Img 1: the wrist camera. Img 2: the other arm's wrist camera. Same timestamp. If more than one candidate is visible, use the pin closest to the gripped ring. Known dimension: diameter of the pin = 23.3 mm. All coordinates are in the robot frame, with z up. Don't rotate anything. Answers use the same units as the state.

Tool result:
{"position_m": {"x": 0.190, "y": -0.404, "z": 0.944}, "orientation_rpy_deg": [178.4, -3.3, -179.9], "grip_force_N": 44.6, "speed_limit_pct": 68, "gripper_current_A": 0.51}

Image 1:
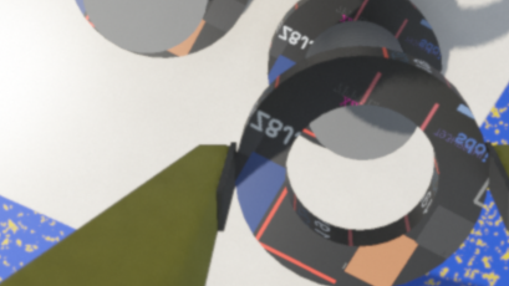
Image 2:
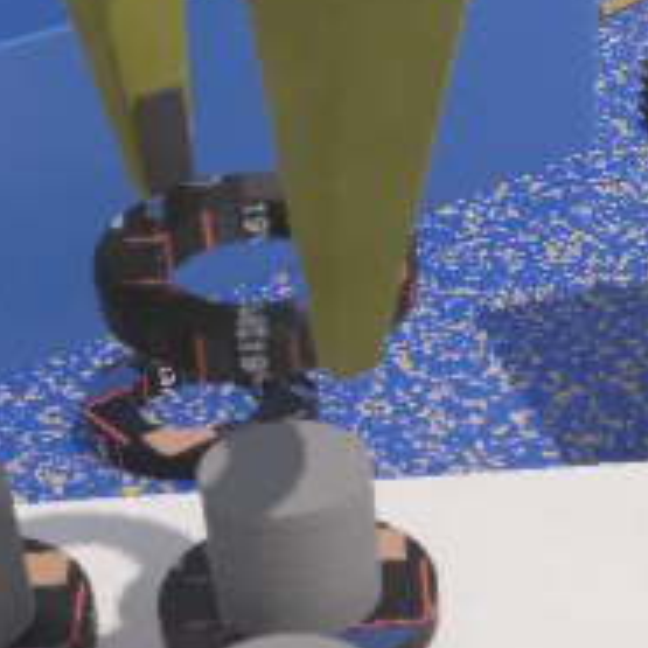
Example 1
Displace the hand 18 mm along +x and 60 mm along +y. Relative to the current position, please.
{"x": 0.018, "y": 0.060, "z": 0.000}
